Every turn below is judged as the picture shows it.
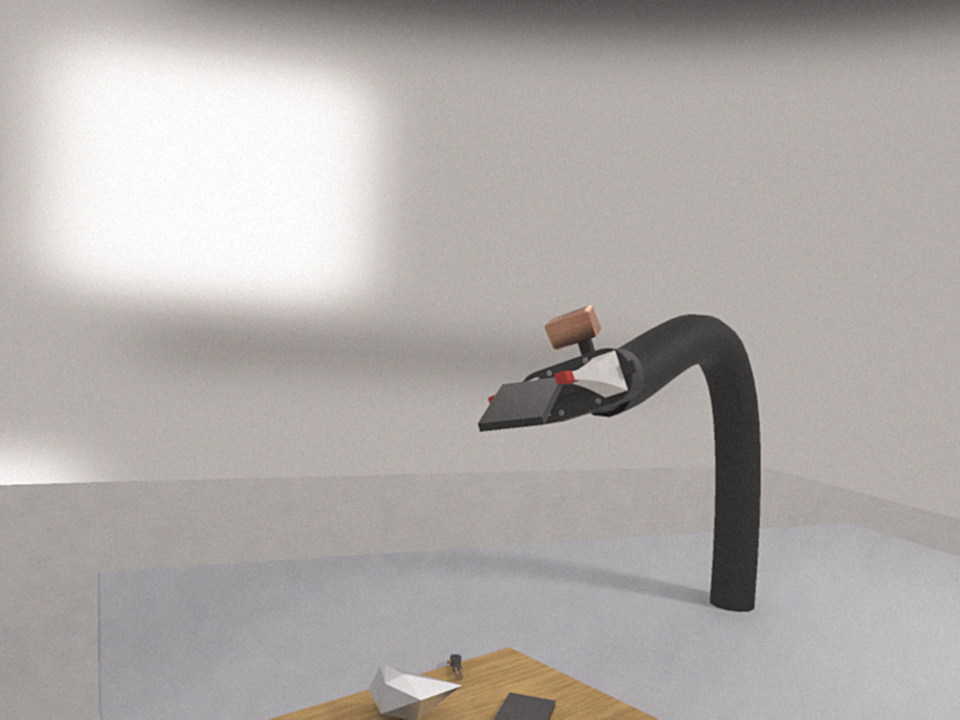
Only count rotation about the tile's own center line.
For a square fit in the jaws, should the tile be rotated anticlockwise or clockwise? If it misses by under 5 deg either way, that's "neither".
Anticlockwise
